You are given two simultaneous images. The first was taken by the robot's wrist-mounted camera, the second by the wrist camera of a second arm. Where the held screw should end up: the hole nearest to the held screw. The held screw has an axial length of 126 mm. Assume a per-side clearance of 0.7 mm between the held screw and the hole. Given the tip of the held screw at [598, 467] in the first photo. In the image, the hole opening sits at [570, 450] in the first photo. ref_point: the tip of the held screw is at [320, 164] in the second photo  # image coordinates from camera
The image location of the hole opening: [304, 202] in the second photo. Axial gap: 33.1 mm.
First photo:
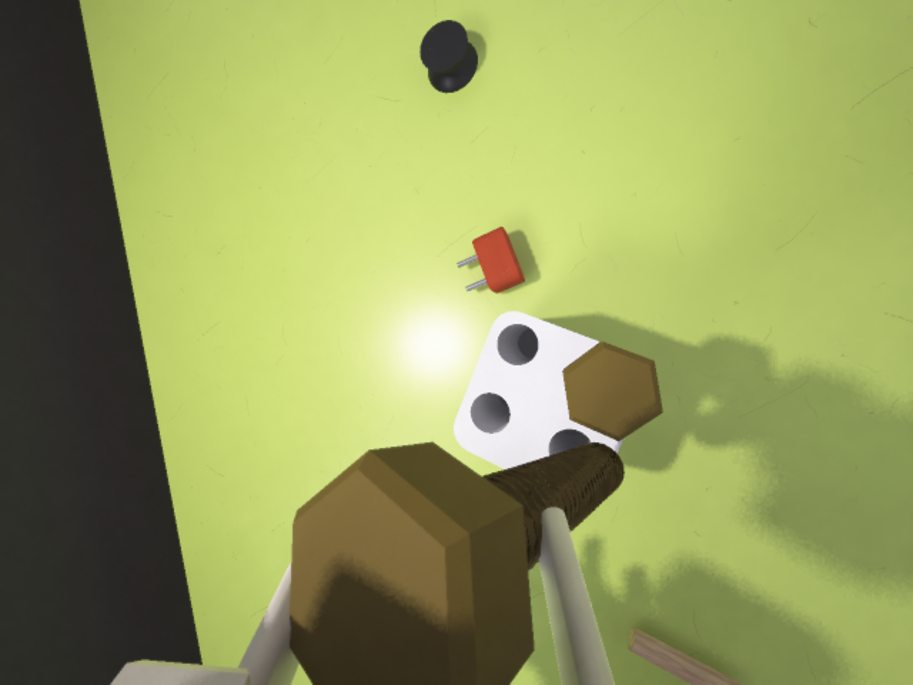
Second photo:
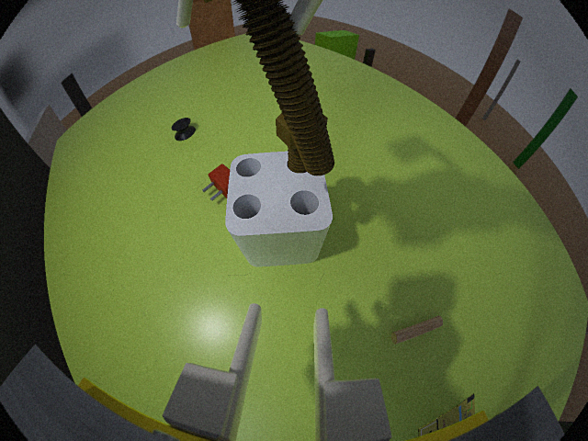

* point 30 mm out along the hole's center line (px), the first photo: [570, 470]
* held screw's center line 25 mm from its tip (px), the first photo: [581, 477]
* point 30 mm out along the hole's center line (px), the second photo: [307, 177]
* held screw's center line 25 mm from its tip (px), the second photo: [310, 136]
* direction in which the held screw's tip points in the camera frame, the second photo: [0.29, 0.44, 0.85]
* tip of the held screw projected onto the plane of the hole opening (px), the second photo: [315, 193]
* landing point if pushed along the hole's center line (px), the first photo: [594, 445]
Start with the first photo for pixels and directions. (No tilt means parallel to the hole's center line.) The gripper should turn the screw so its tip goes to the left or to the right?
So the tip goes to the left.
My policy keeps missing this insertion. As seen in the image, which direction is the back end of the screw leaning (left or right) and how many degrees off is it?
Left, 15 degrees
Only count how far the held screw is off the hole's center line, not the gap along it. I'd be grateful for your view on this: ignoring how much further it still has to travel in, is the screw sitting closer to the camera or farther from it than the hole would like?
closer
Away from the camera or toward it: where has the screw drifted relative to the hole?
Toward it
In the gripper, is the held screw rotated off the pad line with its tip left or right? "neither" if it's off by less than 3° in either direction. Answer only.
right
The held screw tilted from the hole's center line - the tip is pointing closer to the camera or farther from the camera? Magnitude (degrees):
10° farther
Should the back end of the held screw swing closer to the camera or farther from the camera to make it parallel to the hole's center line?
farther
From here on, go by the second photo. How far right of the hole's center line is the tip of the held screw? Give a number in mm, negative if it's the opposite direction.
+7
